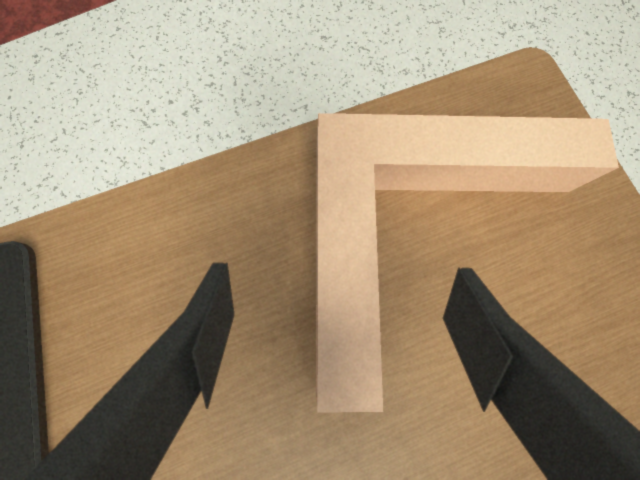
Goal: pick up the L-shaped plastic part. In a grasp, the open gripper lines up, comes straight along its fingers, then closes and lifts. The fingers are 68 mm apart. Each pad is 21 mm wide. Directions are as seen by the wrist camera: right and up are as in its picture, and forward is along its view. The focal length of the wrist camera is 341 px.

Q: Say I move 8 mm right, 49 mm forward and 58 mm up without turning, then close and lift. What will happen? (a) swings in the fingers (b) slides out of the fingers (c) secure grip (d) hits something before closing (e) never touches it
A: e
